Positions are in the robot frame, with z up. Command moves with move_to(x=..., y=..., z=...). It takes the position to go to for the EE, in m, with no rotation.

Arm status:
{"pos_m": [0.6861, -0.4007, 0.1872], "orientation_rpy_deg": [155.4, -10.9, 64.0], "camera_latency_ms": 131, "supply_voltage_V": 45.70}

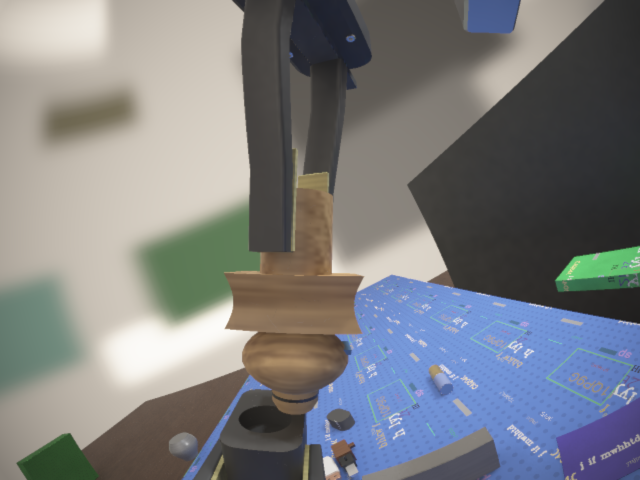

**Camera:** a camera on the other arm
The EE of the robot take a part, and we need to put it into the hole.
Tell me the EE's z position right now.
0.1872

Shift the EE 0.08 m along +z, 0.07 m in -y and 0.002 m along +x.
move_to(x=0.6881, y=-0.4707, z=0.2672)

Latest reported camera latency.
131 ms
